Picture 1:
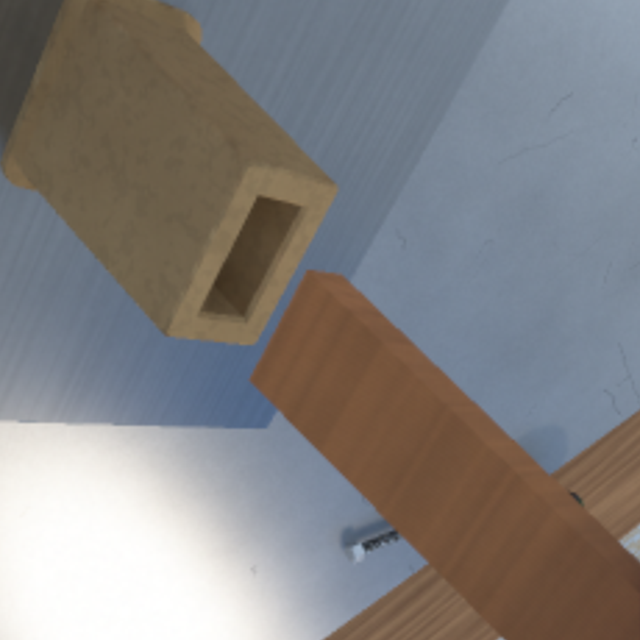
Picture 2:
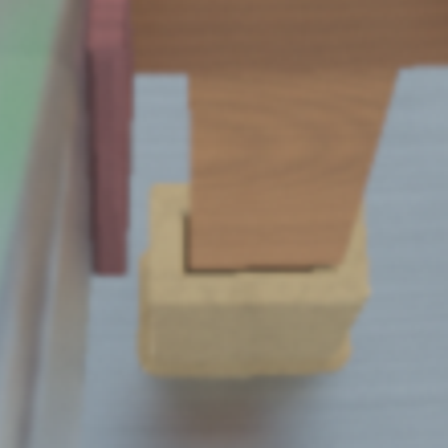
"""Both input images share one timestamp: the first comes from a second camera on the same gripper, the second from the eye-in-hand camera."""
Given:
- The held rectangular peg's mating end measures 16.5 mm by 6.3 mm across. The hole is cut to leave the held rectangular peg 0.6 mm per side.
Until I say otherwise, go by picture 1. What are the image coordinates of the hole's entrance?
(252, 261)
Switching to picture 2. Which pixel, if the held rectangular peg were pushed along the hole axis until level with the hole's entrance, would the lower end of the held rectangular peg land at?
(258, 272)
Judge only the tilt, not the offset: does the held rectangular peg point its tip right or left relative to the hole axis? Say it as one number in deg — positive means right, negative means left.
2
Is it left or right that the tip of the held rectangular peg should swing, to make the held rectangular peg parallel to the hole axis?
left
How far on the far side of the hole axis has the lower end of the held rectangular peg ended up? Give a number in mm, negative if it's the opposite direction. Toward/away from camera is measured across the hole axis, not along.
-3.8
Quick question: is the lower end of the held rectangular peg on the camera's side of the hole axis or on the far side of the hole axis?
camera's side
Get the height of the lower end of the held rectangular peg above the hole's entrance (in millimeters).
14.0
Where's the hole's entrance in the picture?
(258, 242)
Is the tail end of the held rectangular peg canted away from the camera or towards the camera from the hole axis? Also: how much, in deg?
3° away
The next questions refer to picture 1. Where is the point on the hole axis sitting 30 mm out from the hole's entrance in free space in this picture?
(393, 413)
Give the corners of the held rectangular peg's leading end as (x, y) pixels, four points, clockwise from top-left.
(307, 269), (341, 274), (283, 381), (248, 380)
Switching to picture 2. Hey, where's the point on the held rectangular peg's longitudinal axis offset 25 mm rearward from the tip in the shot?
(277, 152)
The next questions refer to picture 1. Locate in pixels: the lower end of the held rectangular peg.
(295, 327)
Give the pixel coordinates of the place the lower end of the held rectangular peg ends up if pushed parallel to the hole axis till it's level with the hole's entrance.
(230, 256)
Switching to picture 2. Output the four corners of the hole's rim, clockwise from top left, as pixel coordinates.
(183, 214), (330, 211), (333, 269), (183, 273)
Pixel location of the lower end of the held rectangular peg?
(265, 240)
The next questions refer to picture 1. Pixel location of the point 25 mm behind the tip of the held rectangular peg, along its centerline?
(427, 458)
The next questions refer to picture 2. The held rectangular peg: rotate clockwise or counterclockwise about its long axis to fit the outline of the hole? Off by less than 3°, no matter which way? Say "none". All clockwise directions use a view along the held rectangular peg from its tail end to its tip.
none
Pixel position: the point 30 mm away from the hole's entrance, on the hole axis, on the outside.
(275, 160)
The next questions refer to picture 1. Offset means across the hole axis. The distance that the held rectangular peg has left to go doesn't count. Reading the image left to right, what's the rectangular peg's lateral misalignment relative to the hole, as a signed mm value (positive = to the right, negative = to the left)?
-1.7 mm
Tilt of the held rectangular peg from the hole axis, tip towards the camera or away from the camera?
towards
